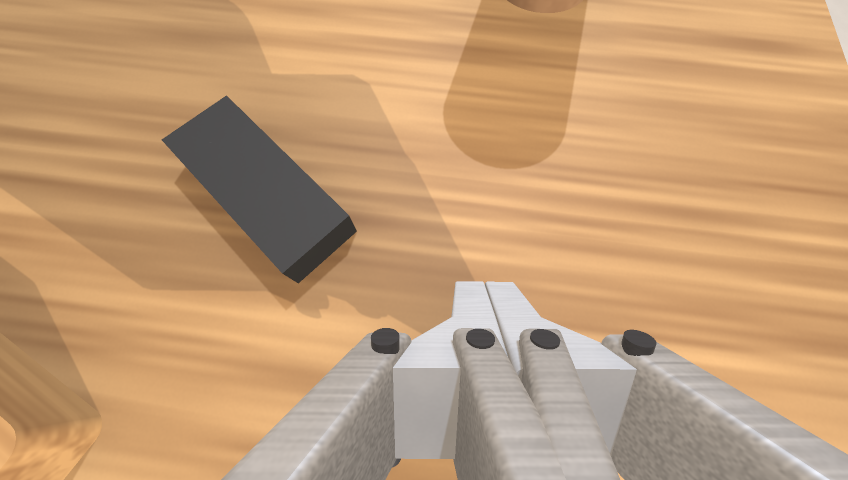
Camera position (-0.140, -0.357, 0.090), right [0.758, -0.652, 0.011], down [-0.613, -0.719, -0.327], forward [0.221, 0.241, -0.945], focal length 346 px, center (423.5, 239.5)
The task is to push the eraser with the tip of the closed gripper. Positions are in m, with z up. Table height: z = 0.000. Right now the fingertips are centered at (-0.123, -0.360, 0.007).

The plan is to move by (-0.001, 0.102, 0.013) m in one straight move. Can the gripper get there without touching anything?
No.
